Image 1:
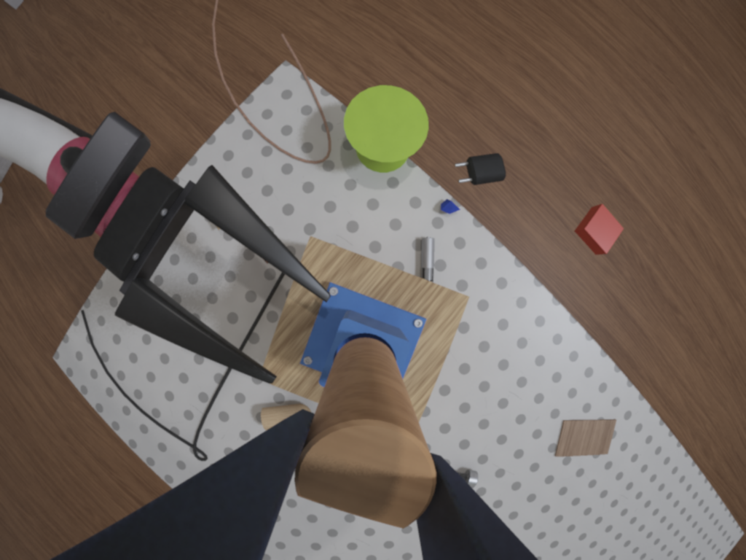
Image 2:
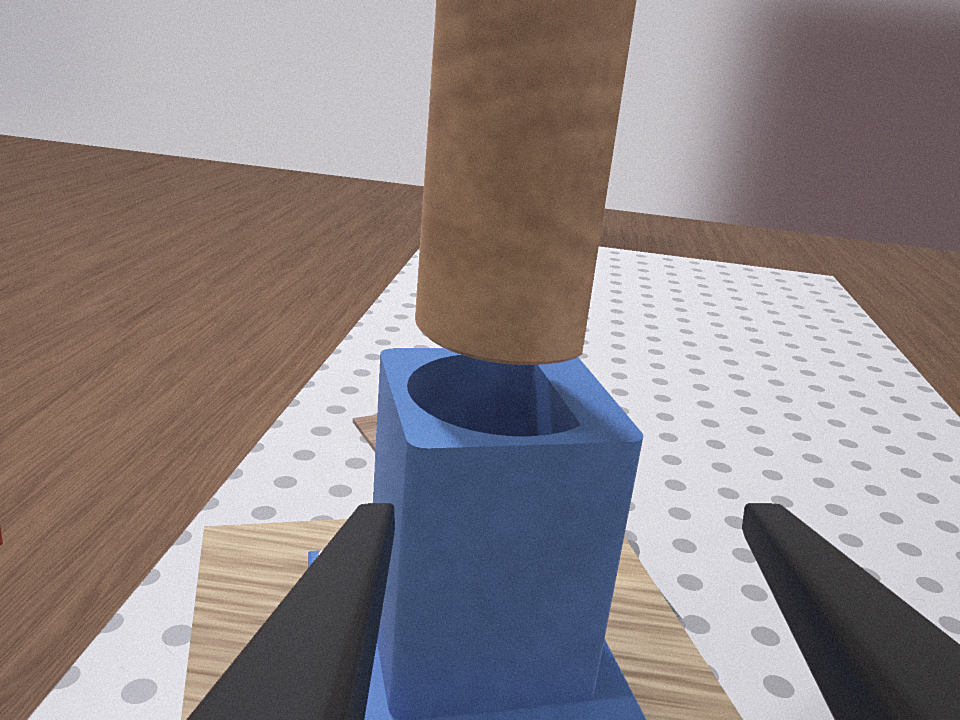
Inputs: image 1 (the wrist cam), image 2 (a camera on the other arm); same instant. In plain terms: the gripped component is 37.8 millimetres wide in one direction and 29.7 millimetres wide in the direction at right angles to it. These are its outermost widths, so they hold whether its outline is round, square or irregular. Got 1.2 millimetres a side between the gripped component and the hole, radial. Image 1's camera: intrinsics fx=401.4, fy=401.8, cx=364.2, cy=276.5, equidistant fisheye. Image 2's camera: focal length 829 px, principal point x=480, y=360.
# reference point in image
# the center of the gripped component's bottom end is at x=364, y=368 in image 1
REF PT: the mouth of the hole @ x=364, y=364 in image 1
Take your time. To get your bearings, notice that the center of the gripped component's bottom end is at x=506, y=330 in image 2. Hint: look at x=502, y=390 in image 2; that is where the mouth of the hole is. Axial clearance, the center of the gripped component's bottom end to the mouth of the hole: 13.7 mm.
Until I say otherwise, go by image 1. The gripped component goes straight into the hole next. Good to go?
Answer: Yes. It's lined up and straight, so push it straight in.
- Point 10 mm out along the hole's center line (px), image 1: x=364, y=367
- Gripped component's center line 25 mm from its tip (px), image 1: x=364, y=378
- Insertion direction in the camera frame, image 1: [0.00, 0.00, 1.00]
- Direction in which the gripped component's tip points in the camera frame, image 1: [0.00, 0.00, 1.00]
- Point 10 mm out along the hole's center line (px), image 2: x=507, y=347
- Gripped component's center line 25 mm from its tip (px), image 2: x=520, y=209
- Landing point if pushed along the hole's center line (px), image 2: x=499, y=390
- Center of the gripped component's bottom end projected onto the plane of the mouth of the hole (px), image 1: x=364, y=363
